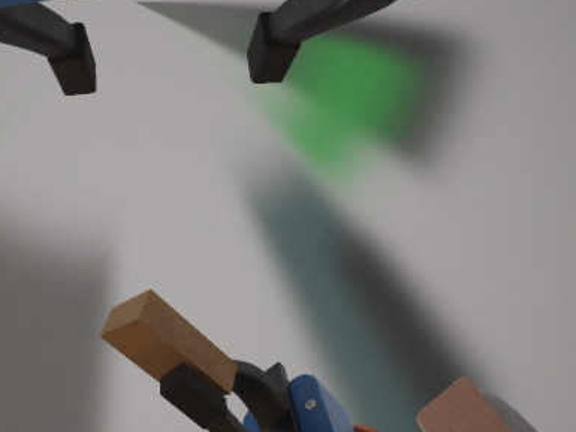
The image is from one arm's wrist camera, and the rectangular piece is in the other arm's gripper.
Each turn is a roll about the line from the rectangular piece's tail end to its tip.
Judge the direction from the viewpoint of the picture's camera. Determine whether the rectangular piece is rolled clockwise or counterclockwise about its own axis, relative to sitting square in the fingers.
Clockwise
